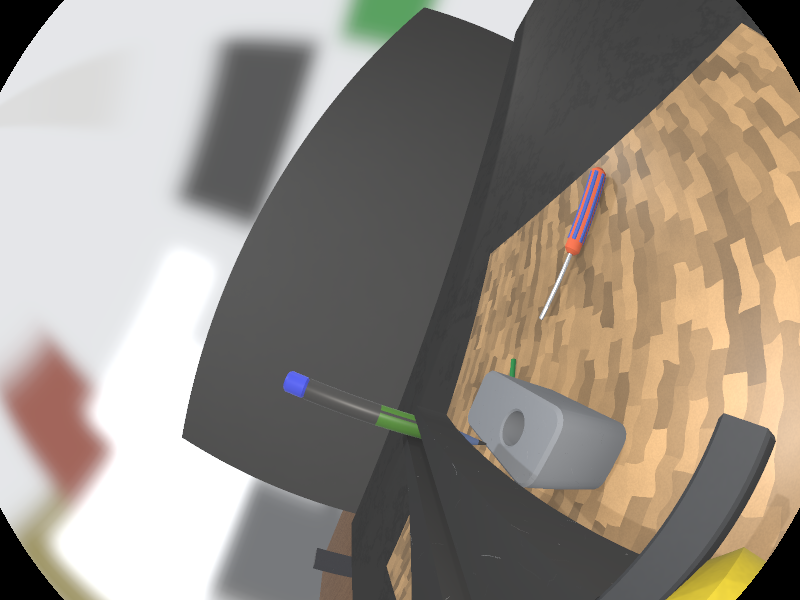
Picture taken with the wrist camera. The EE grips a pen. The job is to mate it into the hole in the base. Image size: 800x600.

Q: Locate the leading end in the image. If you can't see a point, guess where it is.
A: [486, 444]

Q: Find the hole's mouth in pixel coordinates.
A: [511, 428]

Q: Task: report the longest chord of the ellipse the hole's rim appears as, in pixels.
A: 36 px

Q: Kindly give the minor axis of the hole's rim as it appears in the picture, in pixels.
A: 20 px

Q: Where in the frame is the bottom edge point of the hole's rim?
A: [506, 445]

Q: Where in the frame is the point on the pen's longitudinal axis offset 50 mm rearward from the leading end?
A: [375, 414]

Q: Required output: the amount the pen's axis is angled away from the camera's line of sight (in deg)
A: 58.8°

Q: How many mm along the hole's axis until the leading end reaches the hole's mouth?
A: 8.7 mm

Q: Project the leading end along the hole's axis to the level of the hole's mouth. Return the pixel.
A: [502, 447]

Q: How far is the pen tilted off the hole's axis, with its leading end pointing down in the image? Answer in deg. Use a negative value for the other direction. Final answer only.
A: 0.1
